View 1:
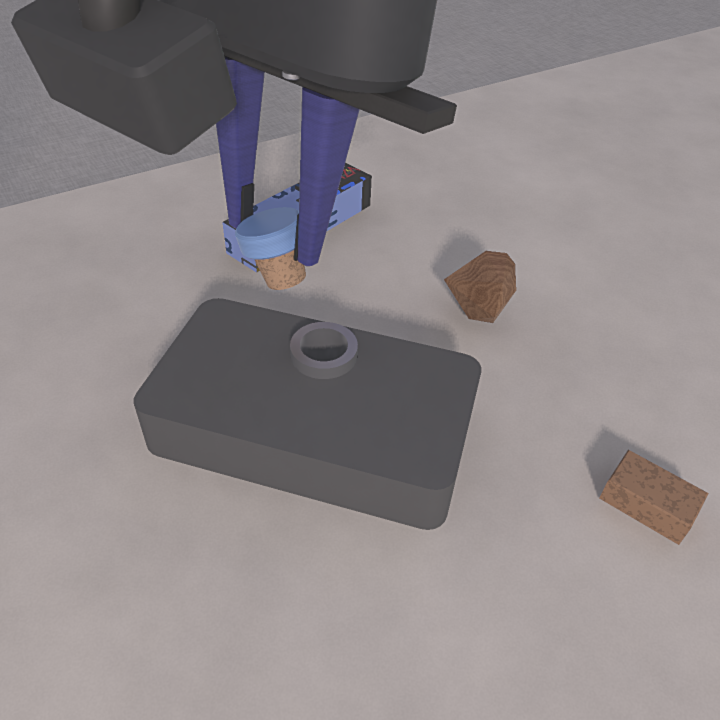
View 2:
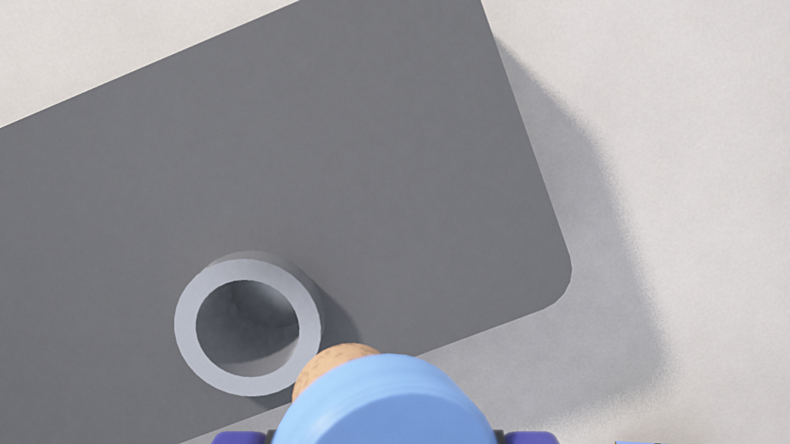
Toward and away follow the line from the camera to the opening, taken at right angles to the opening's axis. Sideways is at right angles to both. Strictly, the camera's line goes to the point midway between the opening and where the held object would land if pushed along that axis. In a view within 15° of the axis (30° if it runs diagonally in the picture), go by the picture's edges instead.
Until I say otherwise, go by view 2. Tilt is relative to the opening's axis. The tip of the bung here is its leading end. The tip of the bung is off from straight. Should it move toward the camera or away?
toward
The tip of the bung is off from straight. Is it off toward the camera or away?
away
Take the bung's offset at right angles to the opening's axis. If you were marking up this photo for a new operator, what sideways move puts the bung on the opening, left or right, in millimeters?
Left, 19 mm
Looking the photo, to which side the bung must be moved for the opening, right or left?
Left
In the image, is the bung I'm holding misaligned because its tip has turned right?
No
